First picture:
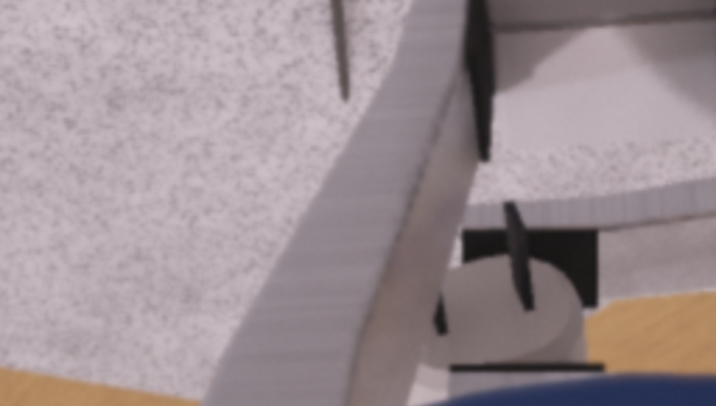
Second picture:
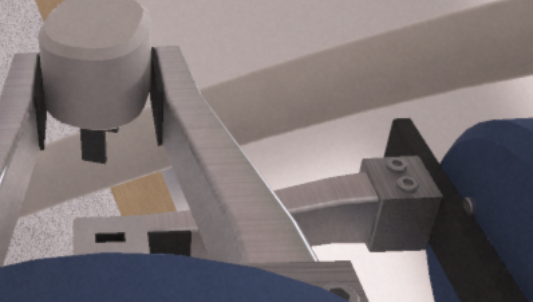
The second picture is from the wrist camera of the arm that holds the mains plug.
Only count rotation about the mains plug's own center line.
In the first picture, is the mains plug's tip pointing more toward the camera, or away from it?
Toward
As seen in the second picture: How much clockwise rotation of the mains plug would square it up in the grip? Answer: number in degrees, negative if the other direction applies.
-17
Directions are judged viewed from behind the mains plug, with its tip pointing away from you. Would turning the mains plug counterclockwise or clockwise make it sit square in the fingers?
Counterclockwise
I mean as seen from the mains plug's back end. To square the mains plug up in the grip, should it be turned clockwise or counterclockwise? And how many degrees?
17 degrees counterclockwise
